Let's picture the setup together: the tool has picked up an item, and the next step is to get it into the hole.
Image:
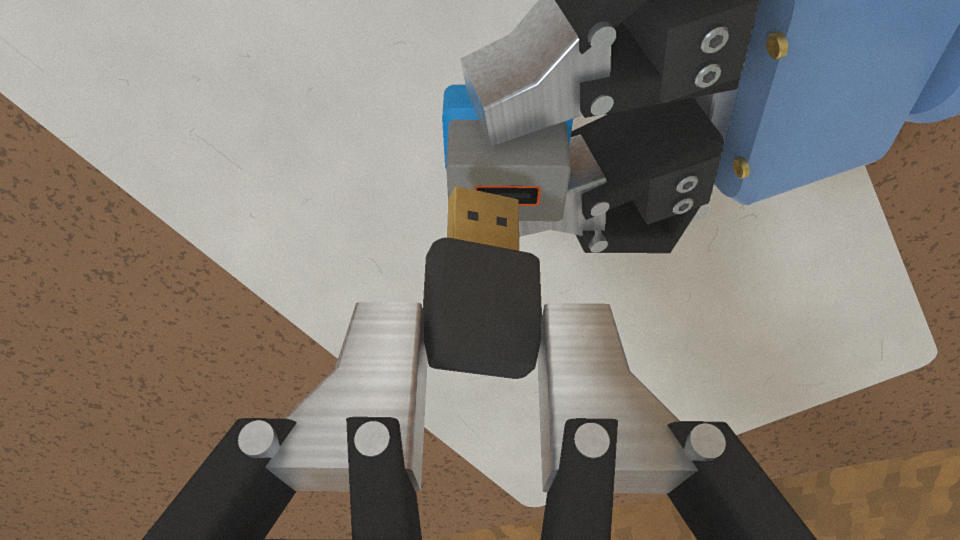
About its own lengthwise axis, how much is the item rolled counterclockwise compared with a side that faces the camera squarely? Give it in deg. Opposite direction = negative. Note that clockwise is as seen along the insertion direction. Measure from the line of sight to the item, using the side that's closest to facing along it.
-19
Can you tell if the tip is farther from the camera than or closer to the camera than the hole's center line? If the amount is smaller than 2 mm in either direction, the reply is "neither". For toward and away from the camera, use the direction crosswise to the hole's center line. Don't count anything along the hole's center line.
closer
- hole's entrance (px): (507, 195)
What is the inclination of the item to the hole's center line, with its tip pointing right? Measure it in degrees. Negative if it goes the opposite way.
0
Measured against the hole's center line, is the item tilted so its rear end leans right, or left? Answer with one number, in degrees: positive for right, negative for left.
0
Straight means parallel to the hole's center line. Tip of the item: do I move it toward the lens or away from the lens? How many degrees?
Away from the lens, 6°
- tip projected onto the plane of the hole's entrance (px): (484, 158)
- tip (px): (483, 199)
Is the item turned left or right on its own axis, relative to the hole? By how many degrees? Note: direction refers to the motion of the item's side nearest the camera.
right, 19°
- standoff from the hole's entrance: 0.0102 m
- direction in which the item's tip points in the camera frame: [0.01, -0.87, 0.49]
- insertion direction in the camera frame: [0.01, -0.82, 0.57]
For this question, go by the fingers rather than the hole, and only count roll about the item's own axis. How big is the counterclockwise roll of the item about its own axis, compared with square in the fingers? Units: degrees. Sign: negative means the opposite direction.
-19
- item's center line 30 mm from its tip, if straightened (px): (481, 345)
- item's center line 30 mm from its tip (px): (482, 354)
